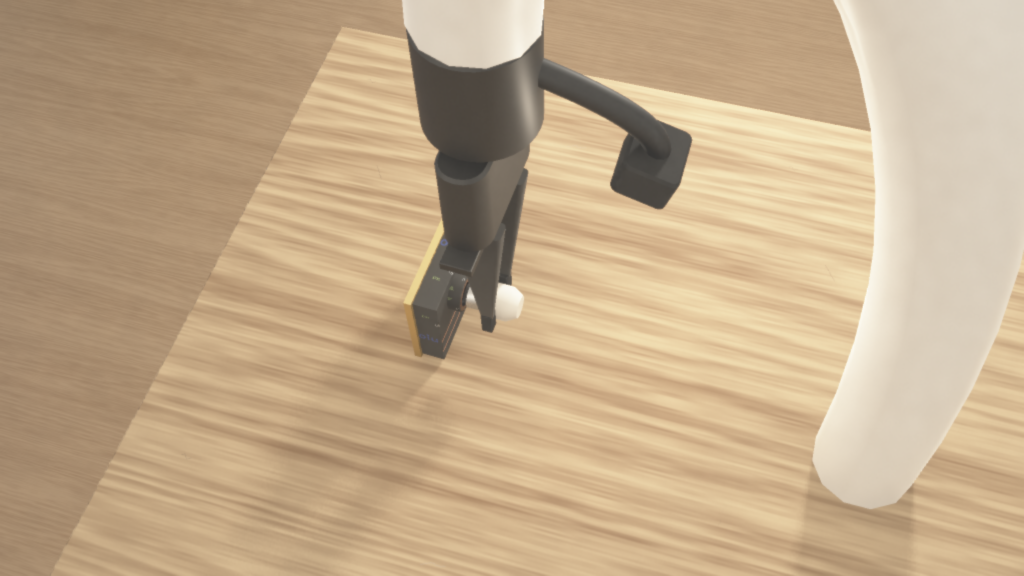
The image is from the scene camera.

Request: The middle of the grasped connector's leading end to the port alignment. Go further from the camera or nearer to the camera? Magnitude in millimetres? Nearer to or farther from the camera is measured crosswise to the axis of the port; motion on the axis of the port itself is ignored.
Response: Unclear from this view: probably between 6.0 mm nearer and 7.0 mm further. A closer look or another angle would help.
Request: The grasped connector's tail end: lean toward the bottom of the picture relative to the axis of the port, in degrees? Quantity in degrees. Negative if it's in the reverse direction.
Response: 0
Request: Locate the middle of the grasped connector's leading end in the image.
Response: [467, 292]
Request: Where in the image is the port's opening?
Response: [466, 292]
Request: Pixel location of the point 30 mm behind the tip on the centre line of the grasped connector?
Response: [510, 304]
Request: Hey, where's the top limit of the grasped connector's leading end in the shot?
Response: [469, 283]
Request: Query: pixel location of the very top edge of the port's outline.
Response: [470, 278]
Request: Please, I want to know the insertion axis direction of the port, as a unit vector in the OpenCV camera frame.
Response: [-0.95, -0.26, 0.19]
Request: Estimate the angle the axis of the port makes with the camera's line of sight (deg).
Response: 77°
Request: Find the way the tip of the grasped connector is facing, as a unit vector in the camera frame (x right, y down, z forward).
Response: [-0.95, -0.26, 0.19]
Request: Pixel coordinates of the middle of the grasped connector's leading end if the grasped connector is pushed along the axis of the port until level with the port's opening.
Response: [466, 292]
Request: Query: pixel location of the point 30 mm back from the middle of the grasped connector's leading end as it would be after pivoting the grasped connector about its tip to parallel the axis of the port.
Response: [510, 304]
